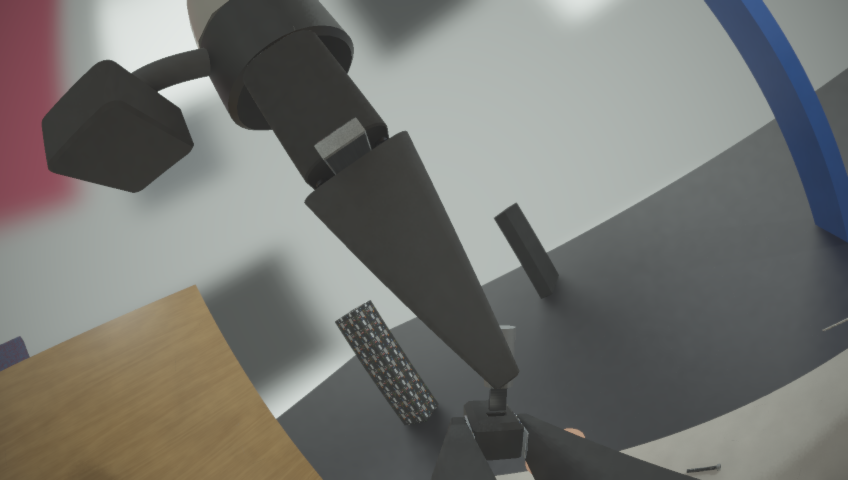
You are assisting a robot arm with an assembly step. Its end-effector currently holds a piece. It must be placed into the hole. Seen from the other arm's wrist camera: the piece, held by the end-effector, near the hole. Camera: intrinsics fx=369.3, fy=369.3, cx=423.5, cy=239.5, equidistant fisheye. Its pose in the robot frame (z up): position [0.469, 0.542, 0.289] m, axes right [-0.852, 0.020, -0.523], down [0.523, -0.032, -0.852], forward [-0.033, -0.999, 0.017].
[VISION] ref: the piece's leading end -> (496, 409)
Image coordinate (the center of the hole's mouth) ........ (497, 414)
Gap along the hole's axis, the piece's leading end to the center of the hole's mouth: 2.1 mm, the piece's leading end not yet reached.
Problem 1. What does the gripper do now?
It's lined up and straight, so guide it straight in.
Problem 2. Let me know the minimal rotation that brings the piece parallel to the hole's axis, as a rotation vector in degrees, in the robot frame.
[0, 0, 0]
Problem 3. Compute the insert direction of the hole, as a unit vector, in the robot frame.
[0.54, 0.05, -0.84]
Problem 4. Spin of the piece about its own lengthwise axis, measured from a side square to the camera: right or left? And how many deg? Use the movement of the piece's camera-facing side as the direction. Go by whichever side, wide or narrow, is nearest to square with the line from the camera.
Unclear from this view: probably between 9° left and 20° right. I'd look again from closer, or from another side.
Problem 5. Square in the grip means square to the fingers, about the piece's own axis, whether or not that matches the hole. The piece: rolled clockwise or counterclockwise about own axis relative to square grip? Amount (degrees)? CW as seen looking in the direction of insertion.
Can't tell exactly from this view: somewhere between 21° clockwise and 7° counterclockwise. A closer look or another angle would help.
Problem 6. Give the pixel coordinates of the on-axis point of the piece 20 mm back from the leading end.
(499, 364)
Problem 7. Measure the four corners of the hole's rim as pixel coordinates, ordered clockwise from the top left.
(486, 413), (505, 412), (507, 415), (488, 416)
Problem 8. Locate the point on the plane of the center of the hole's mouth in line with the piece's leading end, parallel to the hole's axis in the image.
(496, 414)
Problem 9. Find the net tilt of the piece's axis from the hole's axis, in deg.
0
